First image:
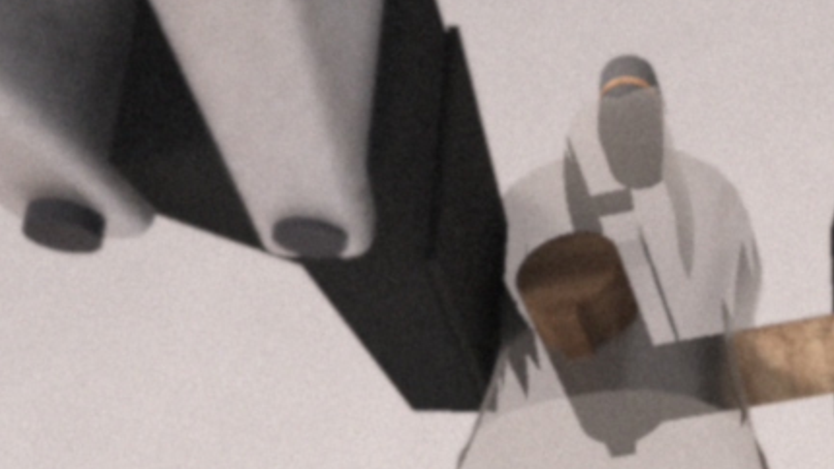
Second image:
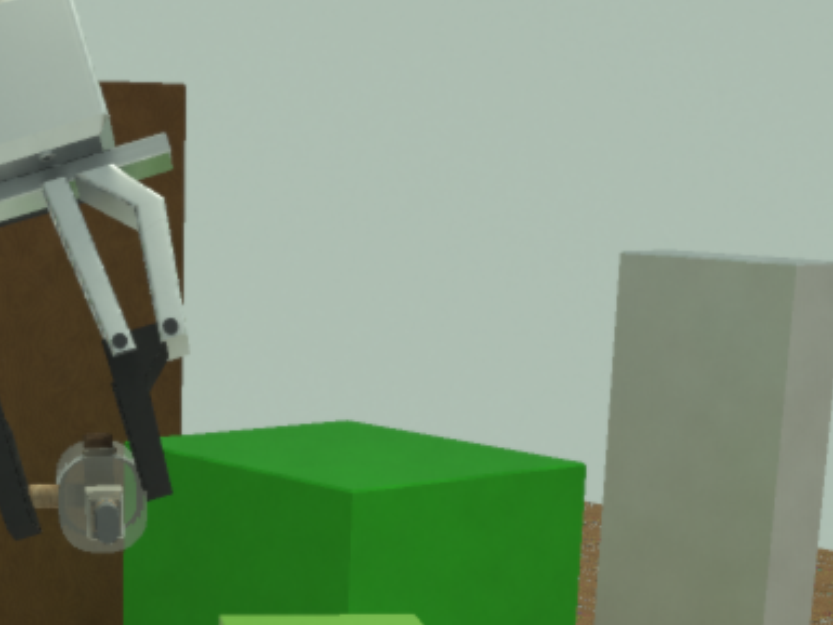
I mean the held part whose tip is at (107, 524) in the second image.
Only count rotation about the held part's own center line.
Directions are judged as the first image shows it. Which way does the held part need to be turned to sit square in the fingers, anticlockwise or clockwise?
Clockwise
